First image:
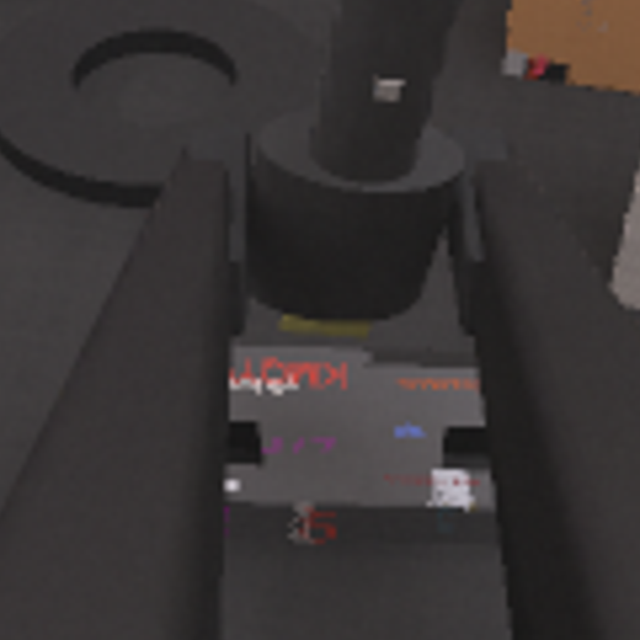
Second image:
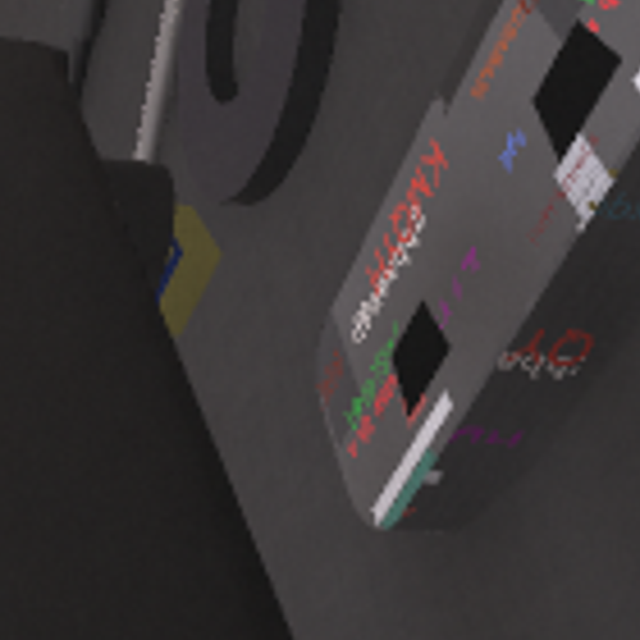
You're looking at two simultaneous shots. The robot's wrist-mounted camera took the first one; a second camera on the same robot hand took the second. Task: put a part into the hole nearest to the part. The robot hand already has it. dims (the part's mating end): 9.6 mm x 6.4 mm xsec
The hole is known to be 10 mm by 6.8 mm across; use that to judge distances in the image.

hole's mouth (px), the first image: [224, 442]
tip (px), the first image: [323, 311]
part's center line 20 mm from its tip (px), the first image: [351, 193]
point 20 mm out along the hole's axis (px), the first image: [226, 327]
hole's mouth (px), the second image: [417, 355]
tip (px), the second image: [190, 266]
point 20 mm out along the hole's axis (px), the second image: [210, 338]
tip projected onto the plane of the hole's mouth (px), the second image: [472, 293]
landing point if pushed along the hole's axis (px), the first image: [311, 458]
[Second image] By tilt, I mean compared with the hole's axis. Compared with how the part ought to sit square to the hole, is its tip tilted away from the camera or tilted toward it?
Away from the camera
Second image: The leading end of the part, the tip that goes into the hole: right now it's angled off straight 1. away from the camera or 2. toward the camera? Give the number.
1
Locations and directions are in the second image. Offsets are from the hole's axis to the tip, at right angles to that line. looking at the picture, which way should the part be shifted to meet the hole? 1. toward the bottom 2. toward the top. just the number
1
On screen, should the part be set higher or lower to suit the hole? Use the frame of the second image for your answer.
lower
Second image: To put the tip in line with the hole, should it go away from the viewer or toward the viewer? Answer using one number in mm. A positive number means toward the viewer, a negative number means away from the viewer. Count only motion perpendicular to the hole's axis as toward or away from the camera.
-9.1
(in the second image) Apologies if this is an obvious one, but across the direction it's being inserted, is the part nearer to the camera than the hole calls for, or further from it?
nearer
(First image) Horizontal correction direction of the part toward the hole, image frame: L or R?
L
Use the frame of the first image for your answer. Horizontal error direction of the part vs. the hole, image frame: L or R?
R
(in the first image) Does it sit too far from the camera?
No.
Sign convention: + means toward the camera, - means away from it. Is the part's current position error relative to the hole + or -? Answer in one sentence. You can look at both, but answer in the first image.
The error is +.
